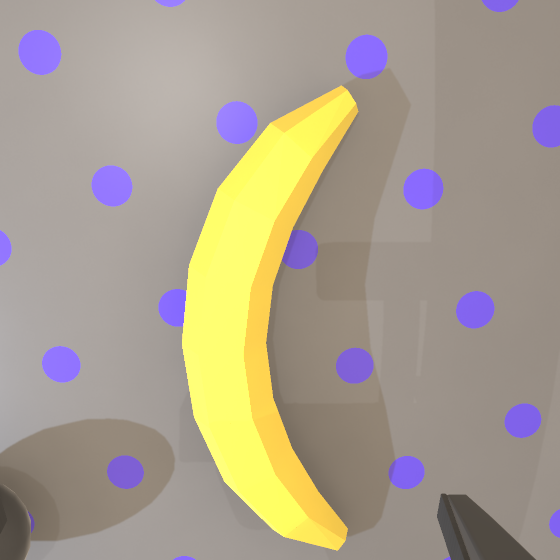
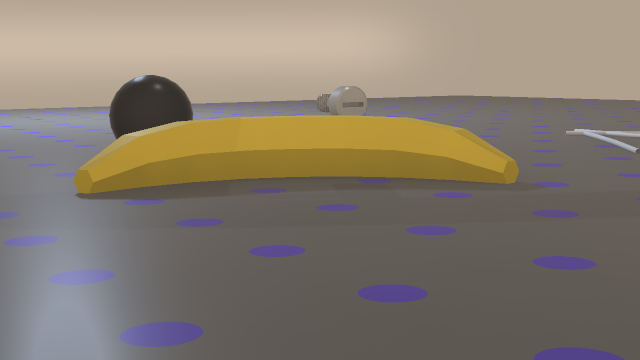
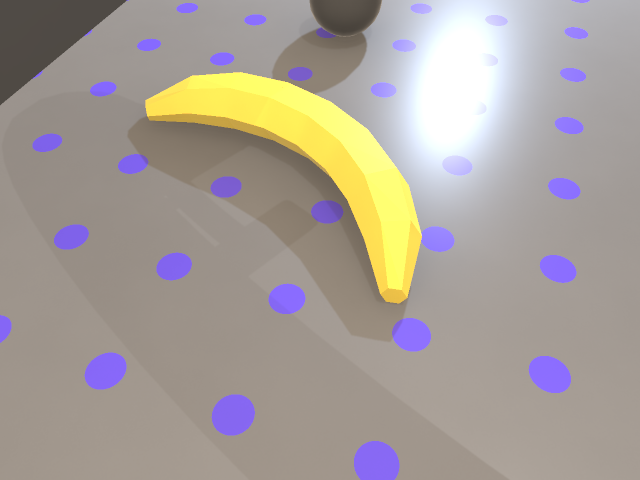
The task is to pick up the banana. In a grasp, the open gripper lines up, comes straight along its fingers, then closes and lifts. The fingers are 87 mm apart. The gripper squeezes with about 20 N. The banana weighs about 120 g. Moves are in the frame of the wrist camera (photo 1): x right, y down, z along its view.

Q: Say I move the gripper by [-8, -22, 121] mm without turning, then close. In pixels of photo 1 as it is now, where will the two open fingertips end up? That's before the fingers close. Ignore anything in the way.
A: [128, 335] and [335, 334]

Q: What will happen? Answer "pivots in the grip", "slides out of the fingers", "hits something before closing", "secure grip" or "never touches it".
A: secure grip

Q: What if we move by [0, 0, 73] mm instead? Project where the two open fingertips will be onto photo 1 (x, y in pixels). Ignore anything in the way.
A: [114, 417] and [375, 415]

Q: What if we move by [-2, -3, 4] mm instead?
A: [3, 486] and [421, 483]

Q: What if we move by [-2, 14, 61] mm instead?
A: [95, 471] and [374, 469]

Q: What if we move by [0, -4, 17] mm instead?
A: [41, 459] and [417, 456]
